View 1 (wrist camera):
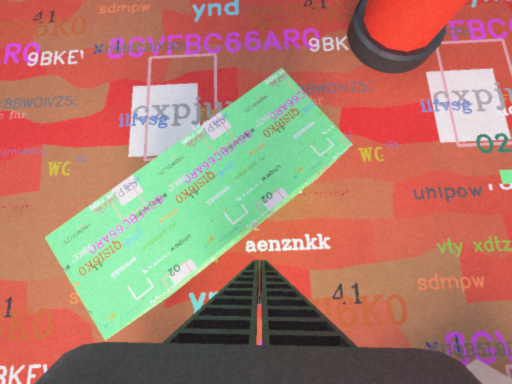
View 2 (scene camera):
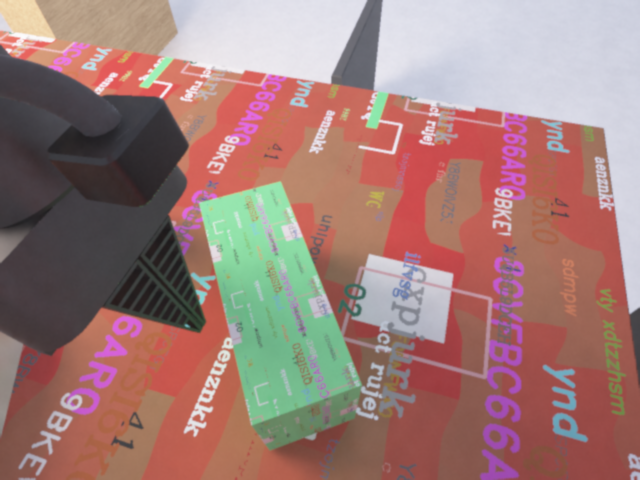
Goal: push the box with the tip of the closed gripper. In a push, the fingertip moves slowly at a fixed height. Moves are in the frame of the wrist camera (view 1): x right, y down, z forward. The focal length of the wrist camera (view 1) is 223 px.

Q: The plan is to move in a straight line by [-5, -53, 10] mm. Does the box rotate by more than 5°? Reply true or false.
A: true

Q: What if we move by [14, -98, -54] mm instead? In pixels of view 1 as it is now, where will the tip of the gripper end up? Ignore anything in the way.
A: [291, 86]

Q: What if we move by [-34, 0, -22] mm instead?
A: [202, 277]

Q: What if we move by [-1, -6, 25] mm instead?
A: [257, 247]

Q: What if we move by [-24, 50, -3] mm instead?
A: [224, 339]

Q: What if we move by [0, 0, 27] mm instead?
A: [259, 254]
